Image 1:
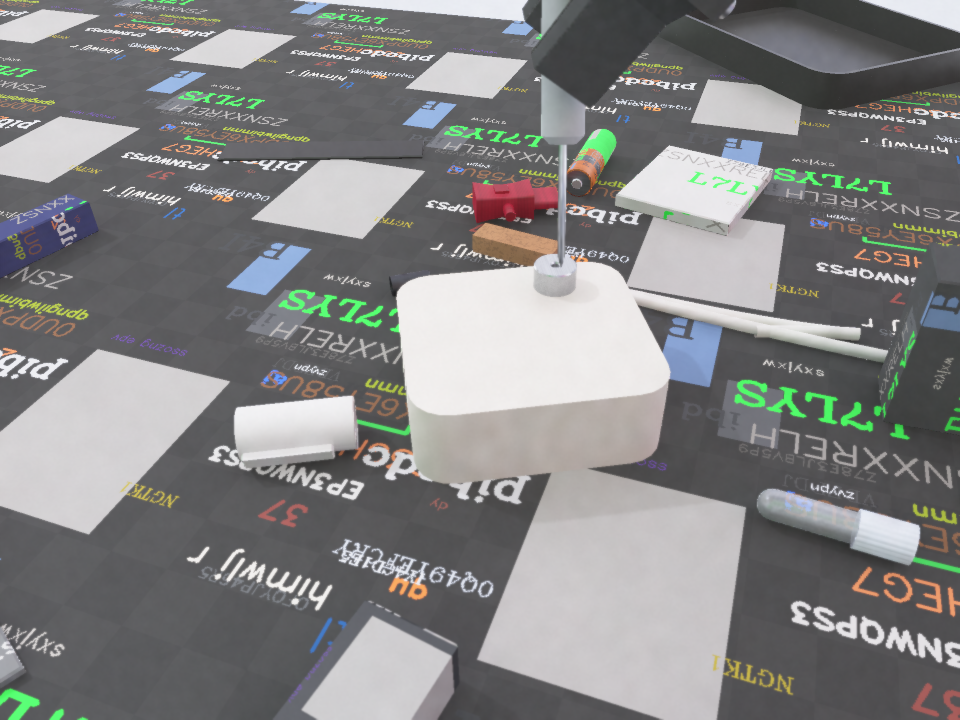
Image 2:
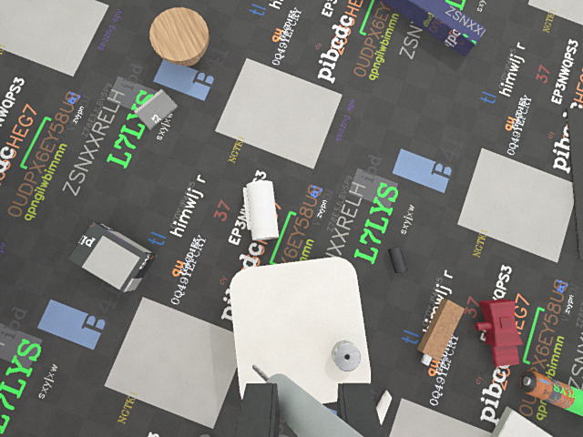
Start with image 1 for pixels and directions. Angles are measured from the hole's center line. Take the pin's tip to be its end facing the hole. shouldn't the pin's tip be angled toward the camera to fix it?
no

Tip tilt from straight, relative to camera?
20° toward the camera.

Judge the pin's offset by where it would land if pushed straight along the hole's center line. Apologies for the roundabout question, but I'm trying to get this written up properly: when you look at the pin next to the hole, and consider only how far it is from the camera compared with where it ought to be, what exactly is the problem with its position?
It's too close to the camera

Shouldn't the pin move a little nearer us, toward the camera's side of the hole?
No

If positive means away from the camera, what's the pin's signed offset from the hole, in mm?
-49.0 mm

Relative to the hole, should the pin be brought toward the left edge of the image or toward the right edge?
It should be brought toward the left edge.

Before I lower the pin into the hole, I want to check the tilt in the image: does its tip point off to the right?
Yes

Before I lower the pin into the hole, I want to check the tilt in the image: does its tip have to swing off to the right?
No
